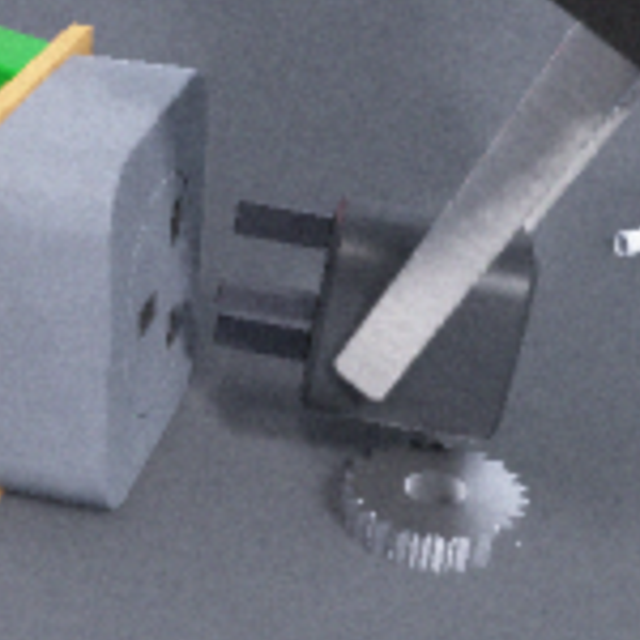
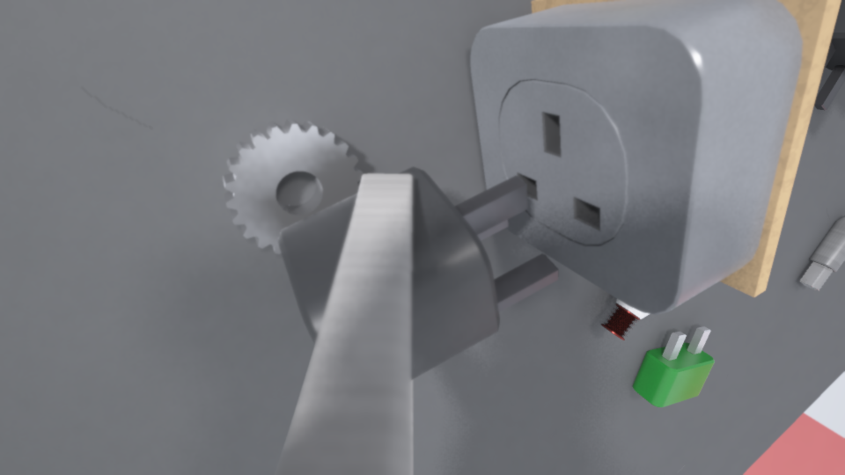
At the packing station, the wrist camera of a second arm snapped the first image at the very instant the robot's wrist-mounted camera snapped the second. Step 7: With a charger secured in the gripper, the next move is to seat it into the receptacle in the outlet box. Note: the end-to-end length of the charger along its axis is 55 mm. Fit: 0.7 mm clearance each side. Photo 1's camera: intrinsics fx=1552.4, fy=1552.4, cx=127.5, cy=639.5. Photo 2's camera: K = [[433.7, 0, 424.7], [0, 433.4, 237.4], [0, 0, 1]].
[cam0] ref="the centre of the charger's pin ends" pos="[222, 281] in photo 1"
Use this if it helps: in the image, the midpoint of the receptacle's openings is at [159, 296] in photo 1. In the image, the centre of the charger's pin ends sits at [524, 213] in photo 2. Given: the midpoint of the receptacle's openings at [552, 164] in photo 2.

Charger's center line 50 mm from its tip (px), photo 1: [483, 329]
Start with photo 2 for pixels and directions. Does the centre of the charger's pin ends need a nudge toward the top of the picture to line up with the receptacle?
Yes
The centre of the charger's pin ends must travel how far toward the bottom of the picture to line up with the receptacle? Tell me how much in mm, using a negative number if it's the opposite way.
-8
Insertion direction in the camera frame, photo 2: [0.88, -0.38, 0.30]
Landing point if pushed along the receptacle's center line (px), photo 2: [554, 200]
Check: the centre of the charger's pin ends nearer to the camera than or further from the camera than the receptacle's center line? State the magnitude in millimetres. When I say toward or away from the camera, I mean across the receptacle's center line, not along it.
Further, 5 mm
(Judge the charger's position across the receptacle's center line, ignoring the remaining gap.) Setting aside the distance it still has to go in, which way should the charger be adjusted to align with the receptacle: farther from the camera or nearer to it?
Nearer
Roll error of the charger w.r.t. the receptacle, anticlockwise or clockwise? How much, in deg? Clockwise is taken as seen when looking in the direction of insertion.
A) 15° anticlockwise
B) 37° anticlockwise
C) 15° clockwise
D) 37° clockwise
C
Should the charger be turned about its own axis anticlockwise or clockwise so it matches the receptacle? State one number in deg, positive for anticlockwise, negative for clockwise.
15
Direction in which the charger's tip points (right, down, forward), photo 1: [-0.98, -0.20, 0.06]
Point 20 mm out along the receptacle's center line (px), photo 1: [263, 313]
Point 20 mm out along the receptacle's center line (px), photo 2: [484, 192]
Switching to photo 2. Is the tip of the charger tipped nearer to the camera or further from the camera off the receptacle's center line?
Nearer
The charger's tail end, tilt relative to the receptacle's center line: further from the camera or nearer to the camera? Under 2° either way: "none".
Further
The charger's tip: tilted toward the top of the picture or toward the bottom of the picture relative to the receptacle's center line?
Up
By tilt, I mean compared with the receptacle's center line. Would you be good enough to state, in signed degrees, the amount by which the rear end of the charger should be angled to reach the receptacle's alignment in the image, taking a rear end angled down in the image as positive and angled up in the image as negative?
-4°
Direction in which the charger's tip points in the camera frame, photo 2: [0.88, -0.45, 0.15]
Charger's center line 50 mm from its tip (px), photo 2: [341, 308]
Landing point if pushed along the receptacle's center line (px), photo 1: [174, 274]
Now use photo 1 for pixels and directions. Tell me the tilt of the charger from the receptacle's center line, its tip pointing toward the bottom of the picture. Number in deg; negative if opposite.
-1
